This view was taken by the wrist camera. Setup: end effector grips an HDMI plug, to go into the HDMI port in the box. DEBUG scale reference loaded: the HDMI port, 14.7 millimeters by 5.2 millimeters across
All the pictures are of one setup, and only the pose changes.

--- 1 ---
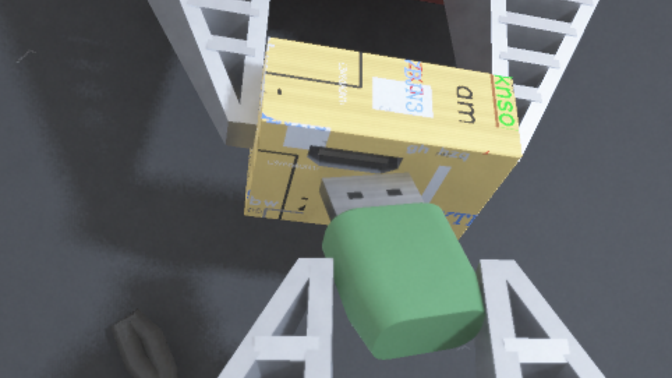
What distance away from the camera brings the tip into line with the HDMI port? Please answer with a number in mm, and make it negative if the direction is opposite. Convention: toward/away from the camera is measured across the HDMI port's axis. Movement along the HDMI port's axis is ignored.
1.1
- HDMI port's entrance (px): (353, 160)
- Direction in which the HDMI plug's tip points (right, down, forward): [-0.30, -0.73, 0.61]

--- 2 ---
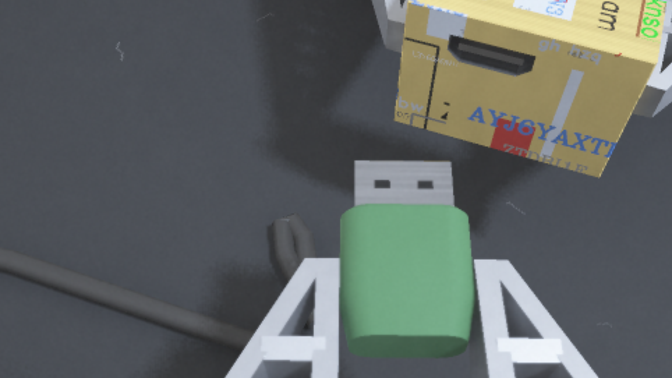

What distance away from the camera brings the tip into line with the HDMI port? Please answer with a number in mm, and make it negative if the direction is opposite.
-1.1
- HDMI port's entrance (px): (489, 57)
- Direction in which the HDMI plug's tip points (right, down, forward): [0.00, -0.88, 0.48]

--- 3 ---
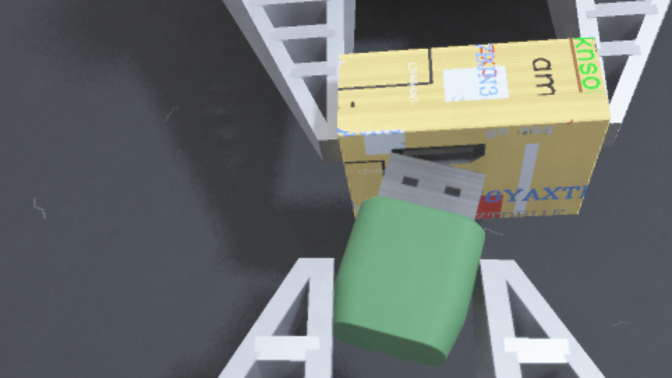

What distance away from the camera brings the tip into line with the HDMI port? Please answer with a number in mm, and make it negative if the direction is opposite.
5.4
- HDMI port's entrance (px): (438, 155)
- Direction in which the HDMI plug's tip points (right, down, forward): [0.28, -0.85, 0.44]
